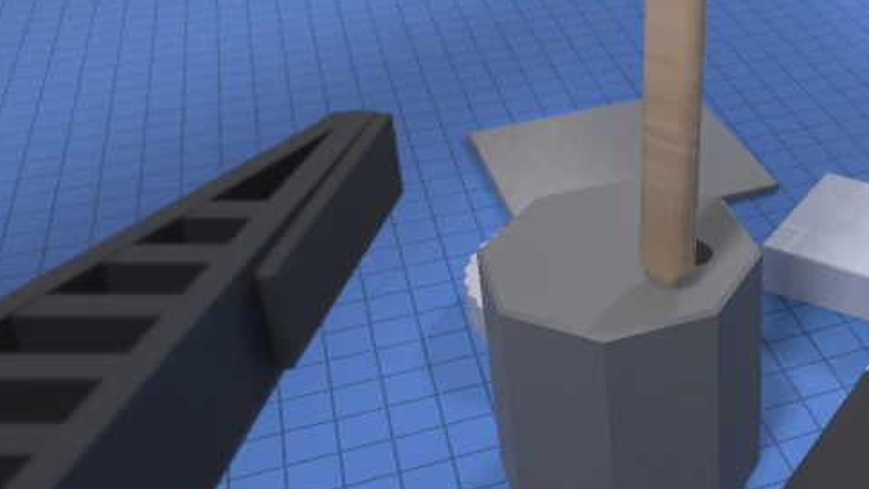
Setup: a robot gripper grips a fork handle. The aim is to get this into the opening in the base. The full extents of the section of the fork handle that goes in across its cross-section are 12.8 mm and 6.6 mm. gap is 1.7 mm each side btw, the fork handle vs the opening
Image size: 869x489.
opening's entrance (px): (680, 248)
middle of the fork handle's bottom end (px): (666, 278)
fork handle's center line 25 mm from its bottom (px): (669, 174)
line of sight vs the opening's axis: 56 degrees
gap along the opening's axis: 1 mm
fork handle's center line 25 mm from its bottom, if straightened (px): (663, 176)
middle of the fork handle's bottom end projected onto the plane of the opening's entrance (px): (666, 280)
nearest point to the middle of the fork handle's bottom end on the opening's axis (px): (680, 246)

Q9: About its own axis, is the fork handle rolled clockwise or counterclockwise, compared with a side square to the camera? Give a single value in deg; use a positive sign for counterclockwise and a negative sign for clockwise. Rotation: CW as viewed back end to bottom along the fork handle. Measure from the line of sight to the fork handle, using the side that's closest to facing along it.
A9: -36

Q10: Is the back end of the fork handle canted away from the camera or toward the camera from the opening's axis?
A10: away

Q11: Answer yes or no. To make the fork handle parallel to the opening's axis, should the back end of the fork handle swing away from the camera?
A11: no

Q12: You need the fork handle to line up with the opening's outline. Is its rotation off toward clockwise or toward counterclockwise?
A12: It's off toward counterclockwise.

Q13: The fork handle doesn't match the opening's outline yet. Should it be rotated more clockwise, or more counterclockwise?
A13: It should be rotated more clockwise.

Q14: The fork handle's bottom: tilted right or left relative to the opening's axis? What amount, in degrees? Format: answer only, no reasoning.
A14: left, 3 degrees

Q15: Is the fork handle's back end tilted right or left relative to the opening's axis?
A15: right

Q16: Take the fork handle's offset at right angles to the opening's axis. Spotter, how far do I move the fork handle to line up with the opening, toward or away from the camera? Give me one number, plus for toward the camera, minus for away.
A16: -12 mm

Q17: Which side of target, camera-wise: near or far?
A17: Near.
